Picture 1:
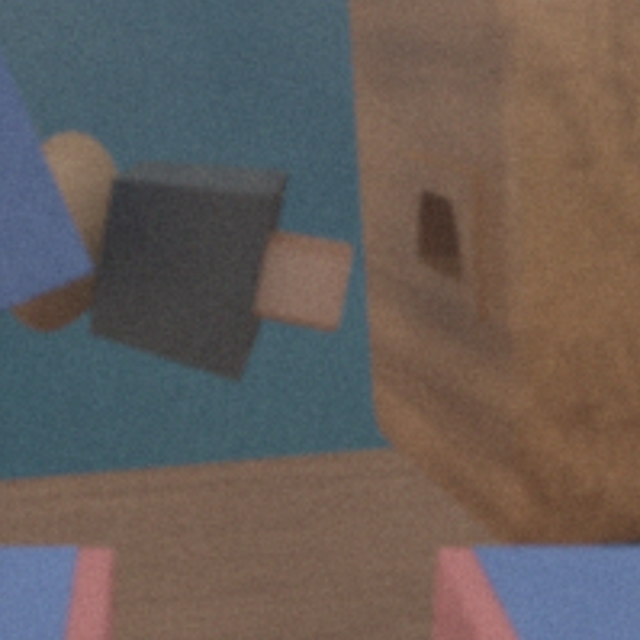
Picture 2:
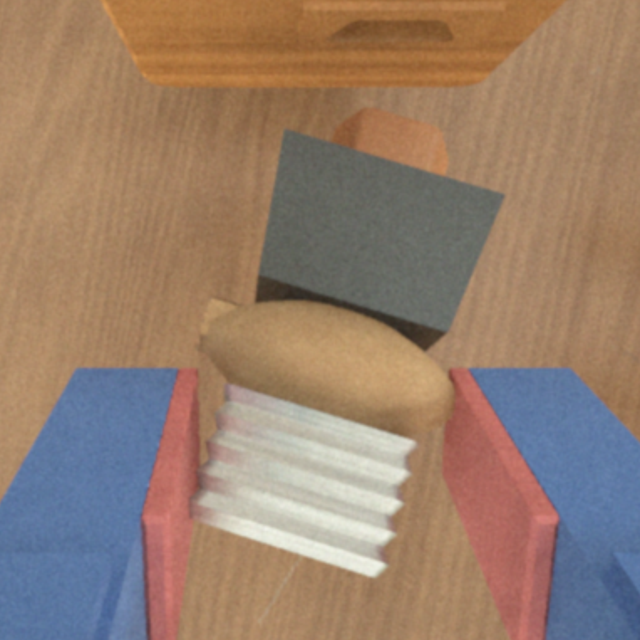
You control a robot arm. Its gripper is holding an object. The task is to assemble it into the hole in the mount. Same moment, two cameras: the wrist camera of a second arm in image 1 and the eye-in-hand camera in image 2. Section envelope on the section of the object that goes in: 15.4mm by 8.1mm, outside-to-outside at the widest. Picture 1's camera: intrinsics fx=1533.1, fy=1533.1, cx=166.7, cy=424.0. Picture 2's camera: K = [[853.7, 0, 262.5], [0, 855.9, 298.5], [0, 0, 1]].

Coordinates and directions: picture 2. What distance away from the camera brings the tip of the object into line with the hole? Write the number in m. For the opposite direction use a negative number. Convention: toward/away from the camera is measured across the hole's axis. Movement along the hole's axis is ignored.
-0.004
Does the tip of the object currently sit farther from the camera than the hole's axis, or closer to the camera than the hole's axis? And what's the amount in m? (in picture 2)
0.004 m farther
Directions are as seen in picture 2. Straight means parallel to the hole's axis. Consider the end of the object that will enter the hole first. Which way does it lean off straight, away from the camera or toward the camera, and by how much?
Away from the camera, 18°
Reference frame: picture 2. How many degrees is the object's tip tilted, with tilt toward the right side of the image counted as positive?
14°
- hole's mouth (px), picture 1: (437, 233)
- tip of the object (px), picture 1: (345, 285)
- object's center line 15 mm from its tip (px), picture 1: (212, 260)
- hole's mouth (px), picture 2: (393, 31)
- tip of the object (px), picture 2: (397, 130)
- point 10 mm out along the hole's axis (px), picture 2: (393, 113)
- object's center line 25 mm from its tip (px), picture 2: (345, 312)
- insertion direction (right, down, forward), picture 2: [0.00, -1.00, -0.01]
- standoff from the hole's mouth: 0.011 m
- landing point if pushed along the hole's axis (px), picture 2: (397, 41)
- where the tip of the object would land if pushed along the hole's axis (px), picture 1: (443, 273)
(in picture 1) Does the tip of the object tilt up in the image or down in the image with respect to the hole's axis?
down
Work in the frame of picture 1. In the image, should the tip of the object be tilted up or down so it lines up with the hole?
up
